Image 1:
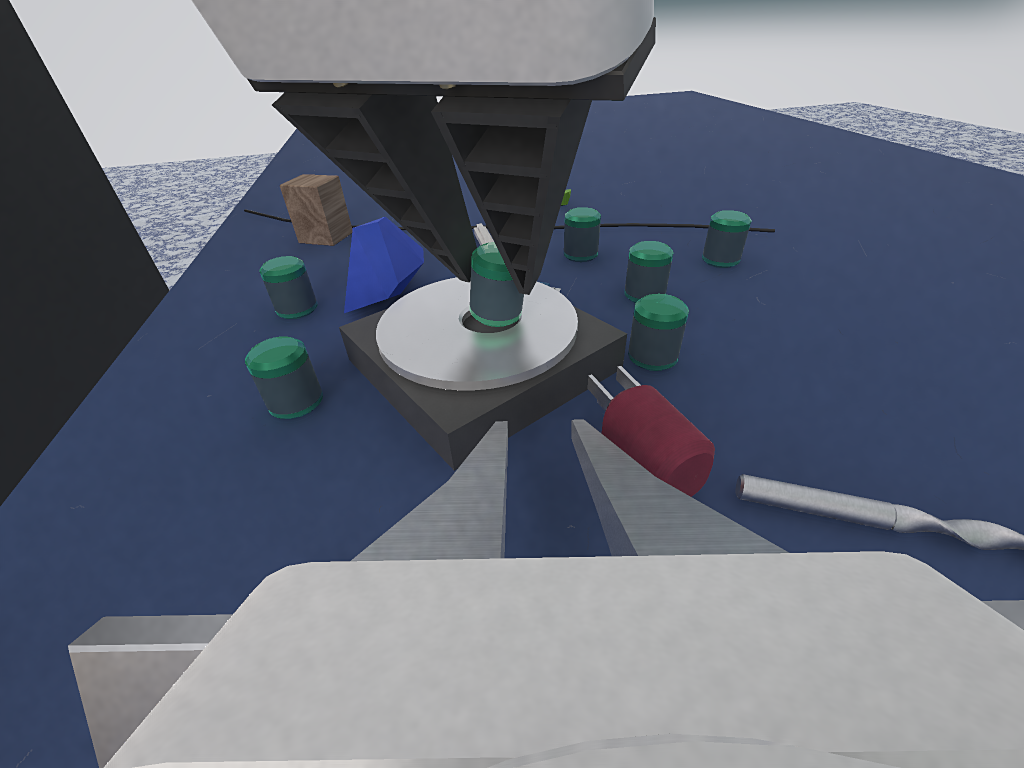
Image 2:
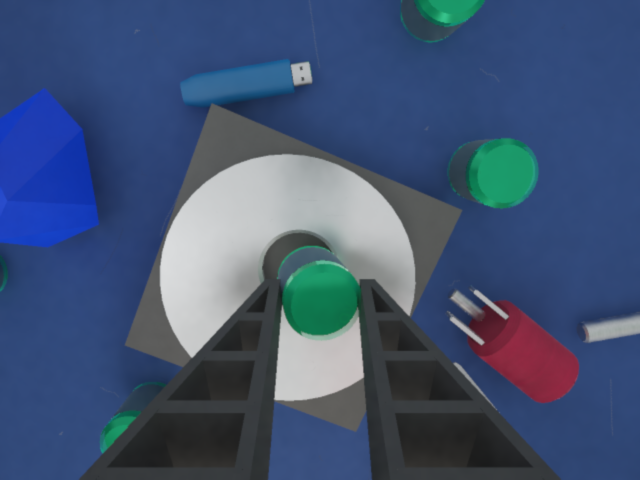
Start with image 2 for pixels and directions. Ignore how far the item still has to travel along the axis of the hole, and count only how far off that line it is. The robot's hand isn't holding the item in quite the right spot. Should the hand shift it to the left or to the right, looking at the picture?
It should shift it to the left.

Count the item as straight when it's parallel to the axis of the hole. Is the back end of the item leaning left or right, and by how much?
Right, 9°

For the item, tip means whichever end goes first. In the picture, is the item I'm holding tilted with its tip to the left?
Yes

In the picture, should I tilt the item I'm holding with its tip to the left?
No

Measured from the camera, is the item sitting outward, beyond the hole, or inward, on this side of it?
Outward

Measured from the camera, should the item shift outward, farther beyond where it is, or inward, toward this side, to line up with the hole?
Inward

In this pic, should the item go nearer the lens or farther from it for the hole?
Nearer
